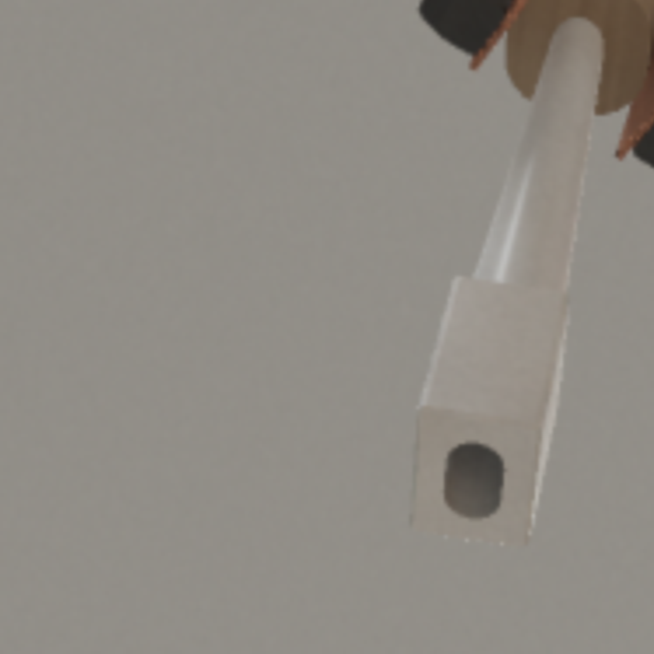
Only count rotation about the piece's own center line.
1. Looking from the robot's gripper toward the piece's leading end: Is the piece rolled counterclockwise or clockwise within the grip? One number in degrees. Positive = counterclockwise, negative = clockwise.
-26
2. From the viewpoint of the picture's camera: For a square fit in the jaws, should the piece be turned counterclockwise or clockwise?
Clockwise
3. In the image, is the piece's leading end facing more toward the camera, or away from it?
Toward
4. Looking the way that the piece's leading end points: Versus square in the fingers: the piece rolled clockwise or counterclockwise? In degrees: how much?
Clockwise, 26°
